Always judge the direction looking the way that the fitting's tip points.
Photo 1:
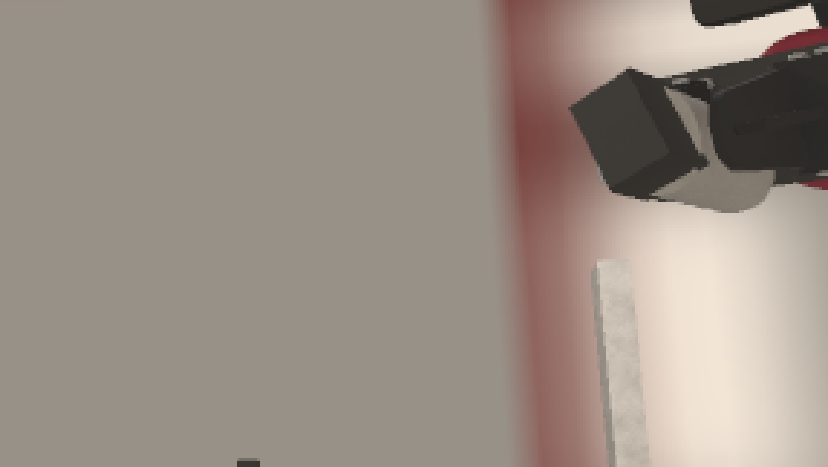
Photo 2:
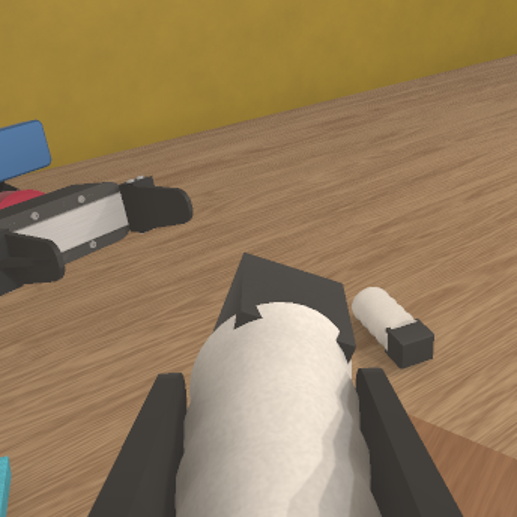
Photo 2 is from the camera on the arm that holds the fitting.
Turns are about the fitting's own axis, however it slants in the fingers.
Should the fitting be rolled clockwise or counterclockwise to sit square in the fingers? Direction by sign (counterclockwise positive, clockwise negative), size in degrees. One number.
21
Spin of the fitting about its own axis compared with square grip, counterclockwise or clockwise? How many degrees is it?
21 degrees clockwise
